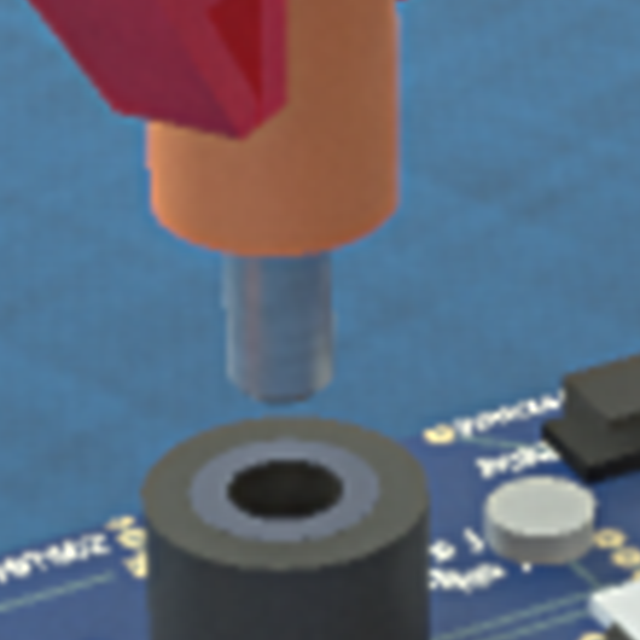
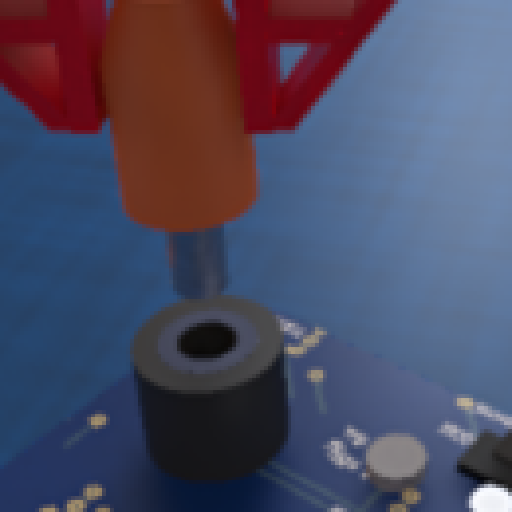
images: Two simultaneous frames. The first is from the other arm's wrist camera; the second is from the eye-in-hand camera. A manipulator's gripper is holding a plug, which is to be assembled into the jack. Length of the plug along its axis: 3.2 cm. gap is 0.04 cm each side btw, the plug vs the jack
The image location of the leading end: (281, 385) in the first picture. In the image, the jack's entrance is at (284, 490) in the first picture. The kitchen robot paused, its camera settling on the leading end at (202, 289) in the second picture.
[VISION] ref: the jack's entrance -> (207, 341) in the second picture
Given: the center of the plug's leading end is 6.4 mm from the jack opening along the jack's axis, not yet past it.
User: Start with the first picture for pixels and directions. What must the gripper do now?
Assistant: It's lined up and straight, so guide it straight in.
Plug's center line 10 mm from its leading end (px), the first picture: (276, 213)
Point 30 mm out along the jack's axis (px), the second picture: (176, 71)
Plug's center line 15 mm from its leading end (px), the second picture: (186, 157)
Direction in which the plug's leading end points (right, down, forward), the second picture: [0.00, 0.86, 0.51]
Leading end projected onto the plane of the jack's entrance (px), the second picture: (208, 340)
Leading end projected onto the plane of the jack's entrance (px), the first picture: (284, 490)
